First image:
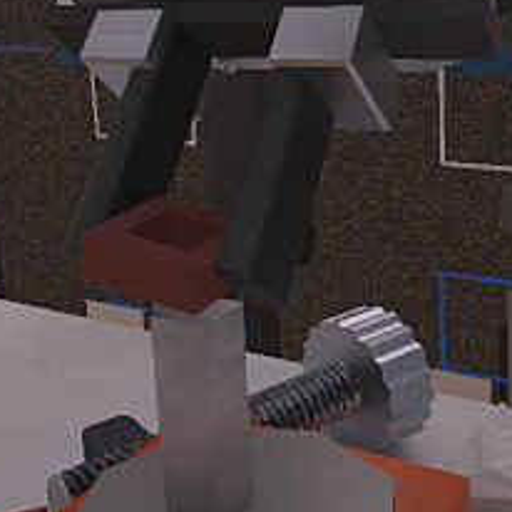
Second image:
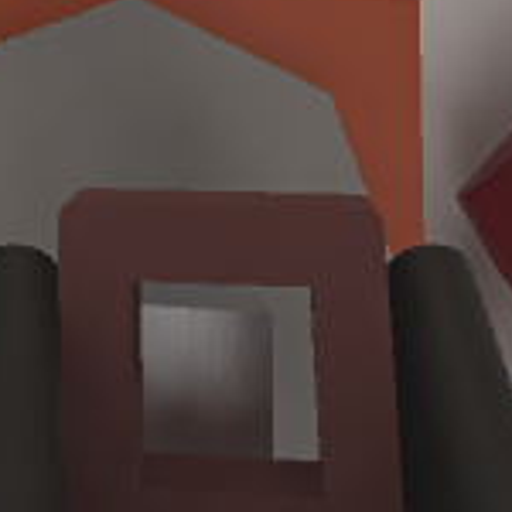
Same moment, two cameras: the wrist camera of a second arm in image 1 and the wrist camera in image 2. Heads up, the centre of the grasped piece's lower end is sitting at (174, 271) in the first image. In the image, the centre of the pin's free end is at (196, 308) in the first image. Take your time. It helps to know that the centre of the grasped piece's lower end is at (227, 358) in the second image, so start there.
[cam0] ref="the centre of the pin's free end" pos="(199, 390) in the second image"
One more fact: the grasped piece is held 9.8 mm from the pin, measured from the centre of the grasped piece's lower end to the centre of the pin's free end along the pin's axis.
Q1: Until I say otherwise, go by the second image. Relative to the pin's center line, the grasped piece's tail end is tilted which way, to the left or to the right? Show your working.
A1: Leading end at (227, 358)
10 mm back along its center line: (223, 388)
If it were straight, that would be at (244, 390)
The difference has a component of 20.2 px to the left
At about 12.23 px/mm, that's 20.2 / 12.23 = 1.7 mm
Its tail end leans asin(1.7 / 10) = 10° that way, so its leading end points to the right
Answer: left
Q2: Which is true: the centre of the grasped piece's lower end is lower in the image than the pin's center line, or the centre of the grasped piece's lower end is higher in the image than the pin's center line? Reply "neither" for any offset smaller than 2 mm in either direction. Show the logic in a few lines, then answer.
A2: Leading end at (227, 358), pin at (199, 390)
Gap along the axis ≈ 9.8 mm
Pushed straight on, it lands at (213, 332)
Its miss has a component of 58.1 px toward the top of the picture
Scale that way ≈ 11.78 px/mm
Offset = 58.1 / 11.78 = 4.9 mm
Answer: higher
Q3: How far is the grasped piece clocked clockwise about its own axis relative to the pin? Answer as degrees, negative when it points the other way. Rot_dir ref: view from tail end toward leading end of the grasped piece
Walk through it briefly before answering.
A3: Across its leading end, its midline runs from (74, 352) to (386, 365)
Matched to the pin, that would run from (74, 342) to (386, 376)
So it's rolled about 3° anticlockwise
Answer: -3
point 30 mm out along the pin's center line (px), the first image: (186, 170)
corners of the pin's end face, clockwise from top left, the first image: (149, 316), (189, 292), (242, 302), (204, 326)
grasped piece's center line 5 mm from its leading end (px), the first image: (175, 249)
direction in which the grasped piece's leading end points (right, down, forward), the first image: [-0.10, 0.96, 0.27]
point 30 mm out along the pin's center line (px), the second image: (248, 506)
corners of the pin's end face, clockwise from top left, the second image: (129, 304), (273, 313), (272, 479), (123, 468)
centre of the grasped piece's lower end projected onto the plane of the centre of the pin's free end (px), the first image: (177, 316)
